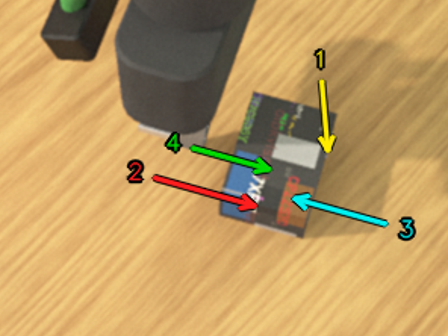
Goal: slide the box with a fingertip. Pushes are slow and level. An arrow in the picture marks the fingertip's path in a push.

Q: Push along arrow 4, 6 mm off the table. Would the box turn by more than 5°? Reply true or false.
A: false
